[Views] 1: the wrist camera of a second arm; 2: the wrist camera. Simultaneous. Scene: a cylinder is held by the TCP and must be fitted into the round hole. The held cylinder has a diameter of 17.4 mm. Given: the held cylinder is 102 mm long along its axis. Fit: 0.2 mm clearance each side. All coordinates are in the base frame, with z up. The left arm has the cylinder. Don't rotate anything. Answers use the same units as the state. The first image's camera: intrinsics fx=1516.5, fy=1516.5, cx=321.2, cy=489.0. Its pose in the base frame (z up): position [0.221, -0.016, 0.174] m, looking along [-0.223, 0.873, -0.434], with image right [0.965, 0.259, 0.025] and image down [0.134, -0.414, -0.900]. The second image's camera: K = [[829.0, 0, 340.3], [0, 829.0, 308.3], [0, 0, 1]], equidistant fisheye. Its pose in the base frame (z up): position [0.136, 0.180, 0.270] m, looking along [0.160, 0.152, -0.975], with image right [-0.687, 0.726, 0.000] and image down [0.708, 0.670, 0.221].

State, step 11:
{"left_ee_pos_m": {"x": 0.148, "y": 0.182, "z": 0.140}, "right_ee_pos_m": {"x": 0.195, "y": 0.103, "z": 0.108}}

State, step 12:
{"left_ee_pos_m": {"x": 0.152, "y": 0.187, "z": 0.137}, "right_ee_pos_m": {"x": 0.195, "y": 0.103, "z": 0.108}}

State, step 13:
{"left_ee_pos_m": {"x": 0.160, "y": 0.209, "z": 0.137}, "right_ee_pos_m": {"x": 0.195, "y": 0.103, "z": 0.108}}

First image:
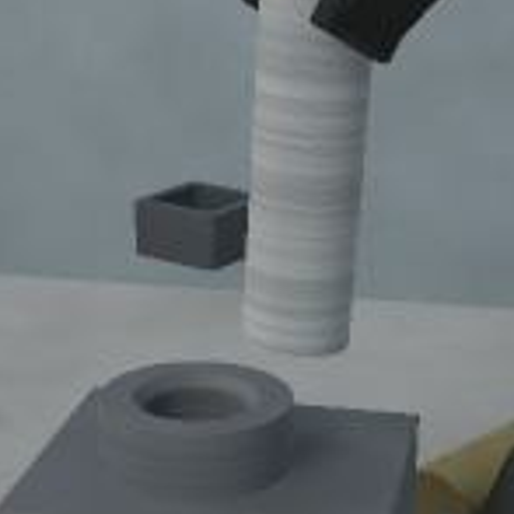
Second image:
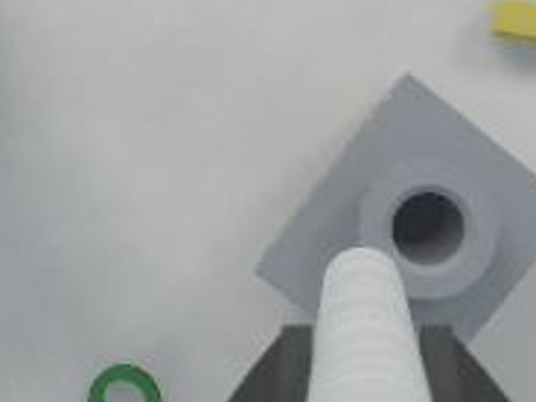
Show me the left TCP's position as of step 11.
{"x": 0.148, "y": 0.182, "z": 0.140}
